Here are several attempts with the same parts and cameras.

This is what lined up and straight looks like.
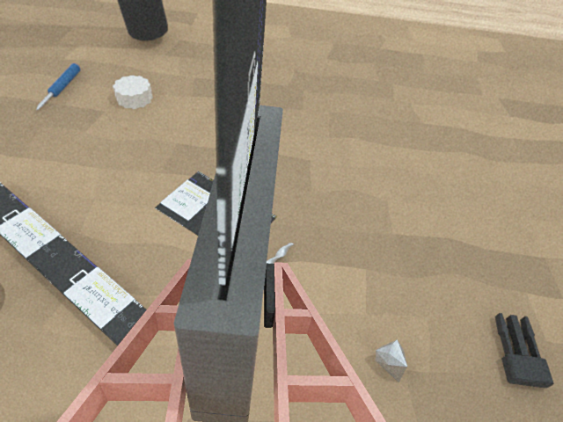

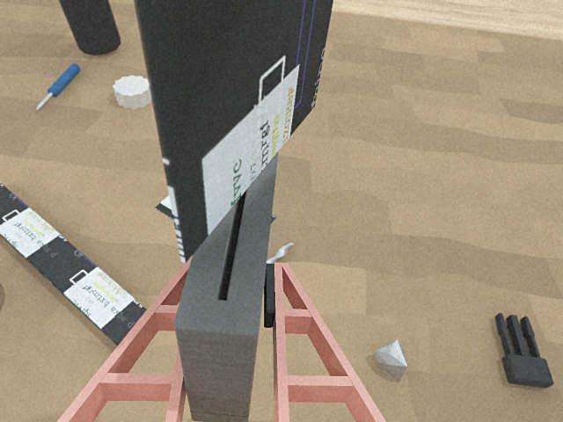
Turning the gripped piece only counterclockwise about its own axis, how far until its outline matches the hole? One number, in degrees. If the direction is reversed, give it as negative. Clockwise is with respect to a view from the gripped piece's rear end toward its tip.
23
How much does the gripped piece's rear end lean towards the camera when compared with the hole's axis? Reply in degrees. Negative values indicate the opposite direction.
4
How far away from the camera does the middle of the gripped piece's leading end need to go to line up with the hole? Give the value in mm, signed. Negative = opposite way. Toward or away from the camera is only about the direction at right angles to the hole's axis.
-2.7
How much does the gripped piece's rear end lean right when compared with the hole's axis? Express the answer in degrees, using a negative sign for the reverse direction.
-1
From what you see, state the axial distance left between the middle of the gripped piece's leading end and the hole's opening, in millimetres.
2.6

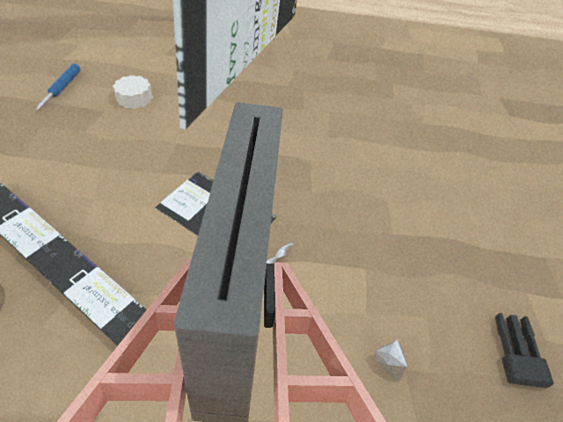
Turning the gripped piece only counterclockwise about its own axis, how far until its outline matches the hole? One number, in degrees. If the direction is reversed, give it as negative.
15
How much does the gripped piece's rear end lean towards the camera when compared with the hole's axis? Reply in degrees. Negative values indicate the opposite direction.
0
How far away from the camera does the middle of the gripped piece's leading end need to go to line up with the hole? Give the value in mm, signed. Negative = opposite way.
-12.2
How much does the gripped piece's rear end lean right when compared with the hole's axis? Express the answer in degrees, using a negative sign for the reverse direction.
2
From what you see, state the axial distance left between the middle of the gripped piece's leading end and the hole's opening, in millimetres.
21.6

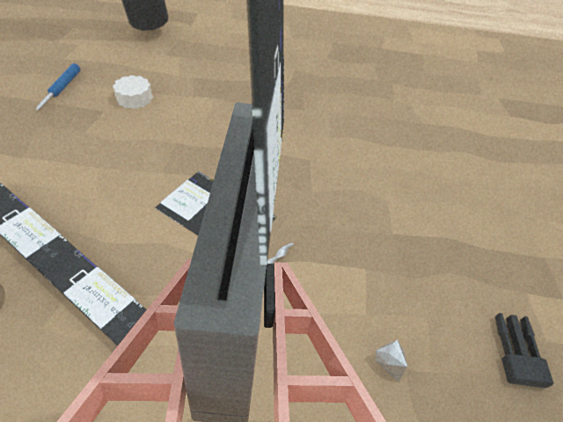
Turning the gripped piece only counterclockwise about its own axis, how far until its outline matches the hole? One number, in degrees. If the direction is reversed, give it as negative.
0
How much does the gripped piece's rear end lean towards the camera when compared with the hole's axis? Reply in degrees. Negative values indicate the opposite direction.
-10
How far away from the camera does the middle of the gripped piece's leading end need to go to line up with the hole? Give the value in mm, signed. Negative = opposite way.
0.9
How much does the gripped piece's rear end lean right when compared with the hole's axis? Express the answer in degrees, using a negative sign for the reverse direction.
-6
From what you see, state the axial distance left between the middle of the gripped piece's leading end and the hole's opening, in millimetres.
5.1

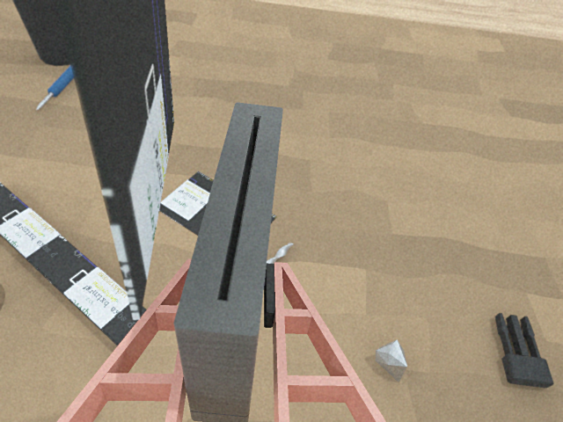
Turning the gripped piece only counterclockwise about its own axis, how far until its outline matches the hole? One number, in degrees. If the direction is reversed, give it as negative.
-10
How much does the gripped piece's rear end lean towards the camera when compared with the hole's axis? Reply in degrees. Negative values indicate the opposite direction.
-4
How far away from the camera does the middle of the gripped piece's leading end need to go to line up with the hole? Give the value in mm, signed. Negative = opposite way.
4.6
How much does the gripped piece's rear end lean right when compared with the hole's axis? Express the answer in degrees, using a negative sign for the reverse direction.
1
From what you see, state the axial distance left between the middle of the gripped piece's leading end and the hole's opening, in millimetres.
2.7

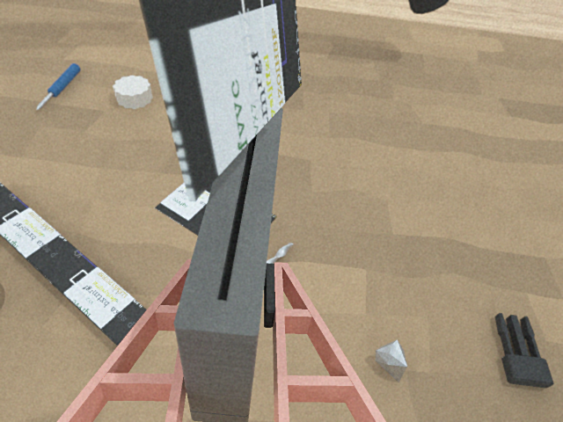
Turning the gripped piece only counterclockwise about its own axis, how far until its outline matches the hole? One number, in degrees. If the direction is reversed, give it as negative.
13
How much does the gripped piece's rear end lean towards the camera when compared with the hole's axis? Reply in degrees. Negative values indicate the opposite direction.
-15
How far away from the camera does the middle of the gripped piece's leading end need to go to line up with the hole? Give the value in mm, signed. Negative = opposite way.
2.2
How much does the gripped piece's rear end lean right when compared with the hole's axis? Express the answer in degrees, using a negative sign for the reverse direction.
-11
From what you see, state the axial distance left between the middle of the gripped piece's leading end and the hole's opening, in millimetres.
16.4
